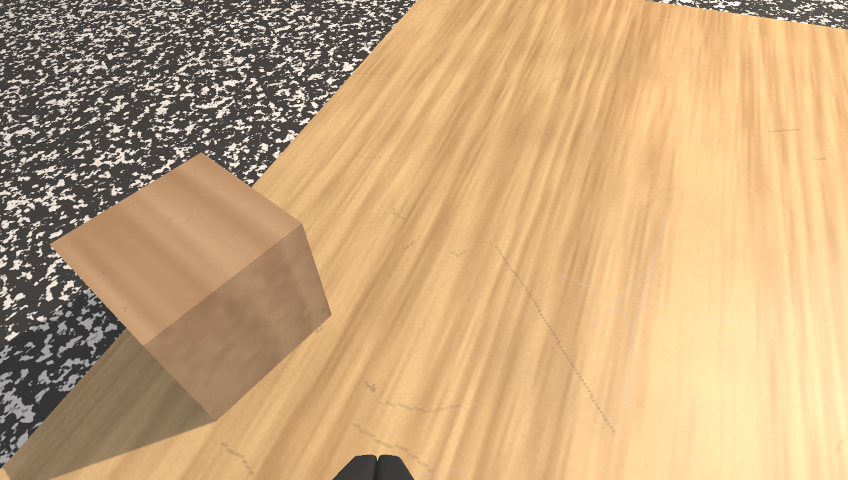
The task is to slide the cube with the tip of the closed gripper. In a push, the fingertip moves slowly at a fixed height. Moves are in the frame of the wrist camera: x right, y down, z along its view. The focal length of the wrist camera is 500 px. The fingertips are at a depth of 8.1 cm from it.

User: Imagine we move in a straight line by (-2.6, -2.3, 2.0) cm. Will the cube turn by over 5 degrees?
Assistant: Yes.

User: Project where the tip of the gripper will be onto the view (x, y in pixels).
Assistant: (260, 309)

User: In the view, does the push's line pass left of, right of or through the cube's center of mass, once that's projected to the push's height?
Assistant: Right of it
